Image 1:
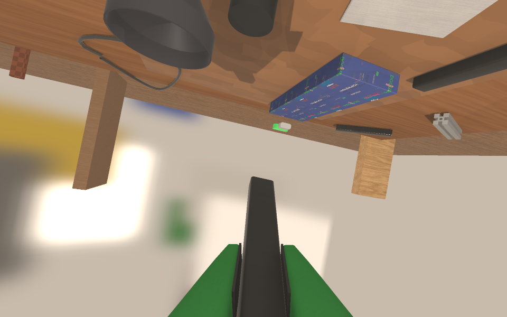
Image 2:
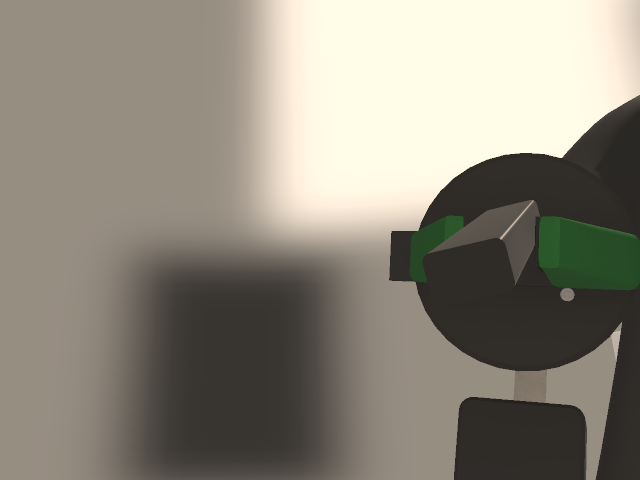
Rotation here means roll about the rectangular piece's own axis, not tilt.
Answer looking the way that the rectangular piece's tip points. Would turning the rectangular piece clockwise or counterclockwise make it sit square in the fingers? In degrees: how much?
14° counterclockwise

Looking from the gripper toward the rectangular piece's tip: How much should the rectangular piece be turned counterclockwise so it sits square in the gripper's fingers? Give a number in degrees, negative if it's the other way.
14

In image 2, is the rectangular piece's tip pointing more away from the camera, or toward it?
toward
